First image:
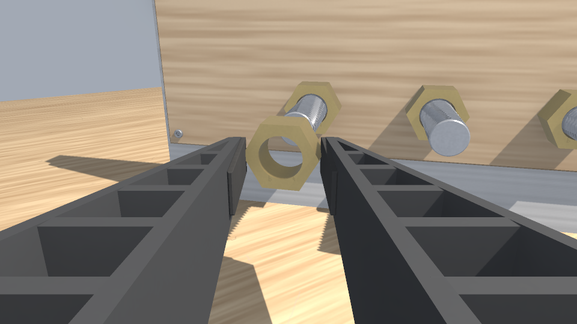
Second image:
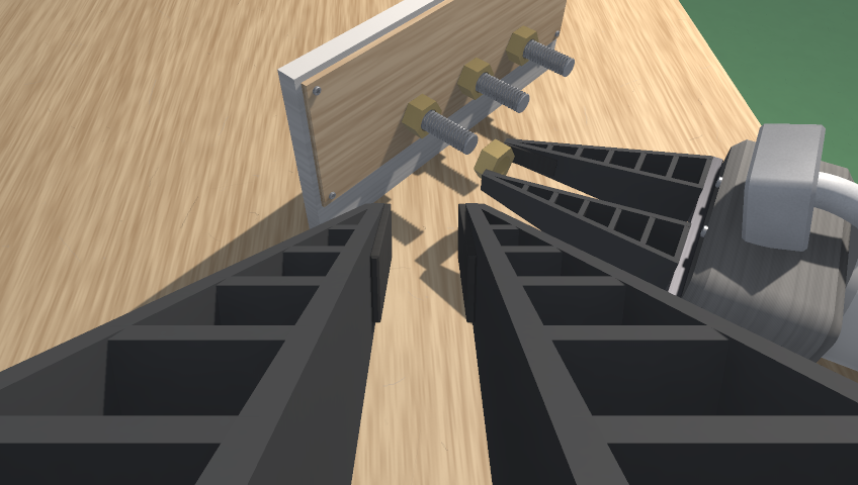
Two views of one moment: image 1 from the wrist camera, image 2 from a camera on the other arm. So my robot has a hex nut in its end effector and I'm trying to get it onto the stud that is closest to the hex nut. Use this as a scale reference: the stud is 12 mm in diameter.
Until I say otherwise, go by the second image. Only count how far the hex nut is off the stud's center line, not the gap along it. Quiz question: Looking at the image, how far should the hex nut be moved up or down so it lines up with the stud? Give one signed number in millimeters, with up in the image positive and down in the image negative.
+1.9 mm
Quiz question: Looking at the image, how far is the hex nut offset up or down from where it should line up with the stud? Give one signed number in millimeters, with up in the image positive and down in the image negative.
-1.9 mm
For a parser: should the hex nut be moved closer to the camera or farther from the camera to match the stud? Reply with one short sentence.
It should be moved closer to the camera.
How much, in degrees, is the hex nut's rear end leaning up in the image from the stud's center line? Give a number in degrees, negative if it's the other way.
-0.1
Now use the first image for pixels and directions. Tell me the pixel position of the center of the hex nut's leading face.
[288, 147]
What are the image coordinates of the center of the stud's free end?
[295, 129]
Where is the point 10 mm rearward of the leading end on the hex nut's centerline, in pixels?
[280, 157]
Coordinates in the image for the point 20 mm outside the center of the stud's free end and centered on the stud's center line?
[280, 148]
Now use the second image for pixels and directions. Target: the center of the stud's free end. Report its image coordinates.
[471, 145]
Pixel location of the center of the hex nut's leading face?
[486, 158]
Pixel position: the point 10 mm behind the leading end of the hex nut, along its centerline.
[501, 167]
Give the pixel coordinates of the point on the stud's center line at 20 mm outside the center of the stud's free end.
[502, 162]
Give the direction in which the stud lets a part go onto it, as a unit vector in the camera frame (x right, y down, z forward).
[-0.75, -0.52, 0.41]
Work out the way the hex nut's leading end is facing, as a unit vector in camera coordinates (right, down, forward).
[-0.75, -0.52, 0.40]
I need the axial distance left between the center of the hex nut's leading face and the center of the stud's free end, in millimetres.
10.1 mm
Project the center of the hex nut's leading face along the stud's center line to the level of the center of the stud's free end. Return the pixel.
[471, 149]
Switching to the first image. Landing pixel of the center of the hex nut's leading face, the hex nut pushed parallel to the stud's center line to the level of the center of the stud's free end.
[295, 137]
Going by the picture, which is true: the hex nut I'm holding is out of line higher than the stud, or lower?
lower
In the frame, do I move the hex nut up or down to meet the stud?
up
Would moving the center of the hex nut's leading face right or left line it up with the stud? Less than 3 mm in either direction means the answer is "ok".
ok
